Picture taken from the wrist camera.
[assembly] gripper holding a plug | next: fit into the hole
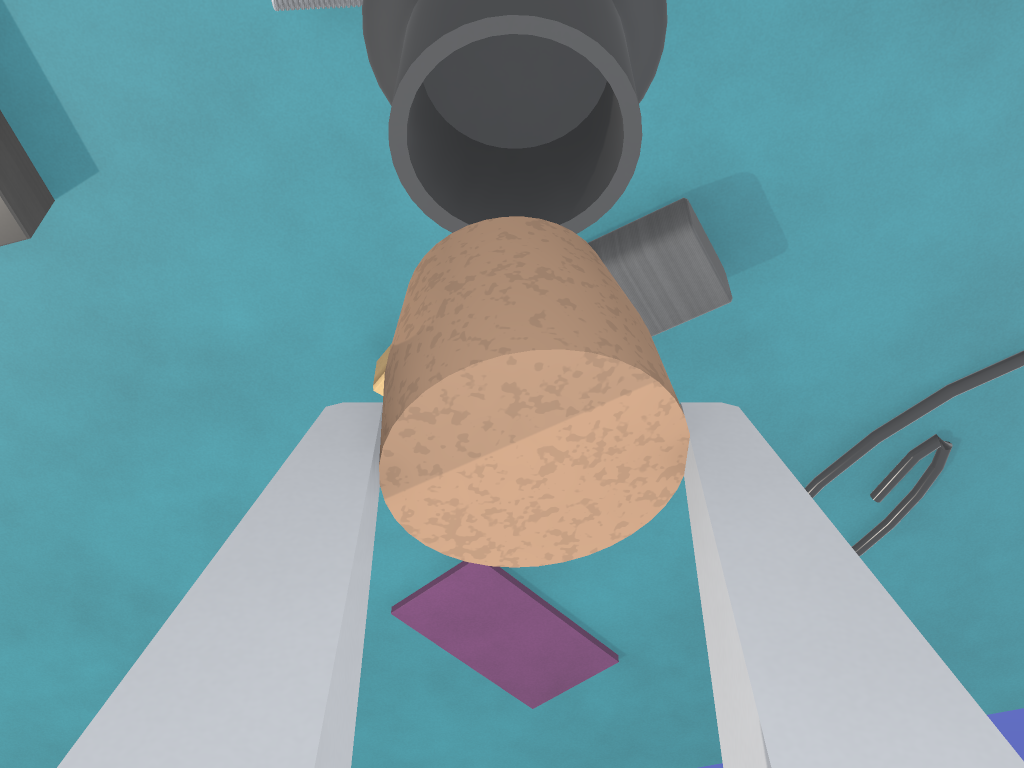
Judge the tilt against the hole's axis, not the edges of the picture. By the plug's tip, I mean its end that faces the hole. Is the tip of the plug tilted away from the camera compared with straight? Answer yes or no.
no
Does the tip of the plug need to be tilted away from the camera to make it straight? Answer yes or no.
yes
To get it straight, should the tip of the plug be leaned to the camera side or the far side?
Lean it 4° to the far side.
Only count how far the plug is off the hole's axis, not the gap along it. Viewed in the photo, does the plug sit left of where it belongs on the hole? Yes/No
Yes
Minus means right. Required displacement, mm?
-1 mm
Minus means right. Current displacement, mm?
1 mm
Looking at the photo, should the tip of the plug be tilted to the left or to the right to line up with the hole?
To the right.
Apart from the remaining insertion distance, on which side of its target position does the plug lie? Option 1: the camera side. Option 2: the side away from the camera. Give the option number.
2
